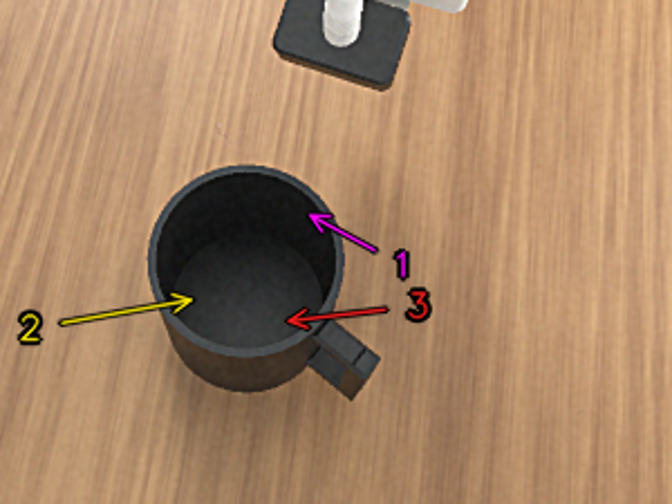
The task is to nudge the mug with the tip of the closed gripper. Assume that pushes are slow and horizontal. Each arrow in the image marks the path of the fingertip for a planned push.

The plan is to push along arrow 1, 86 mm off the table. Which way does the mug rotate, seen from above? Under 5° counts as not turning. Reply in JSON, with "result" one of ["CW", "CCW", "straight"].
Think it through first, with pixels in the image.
The push goes from (375, 250) to (310, 215).
In the image, it goes mostly left.
The center of mass is at (256, 296). Projected to the push's height, it's at (256, 272).
The push's line passes above the center of mass.
Pushing left, above the center of mass, turns it counterclockwise.
Answer: {"result": "CCW"}
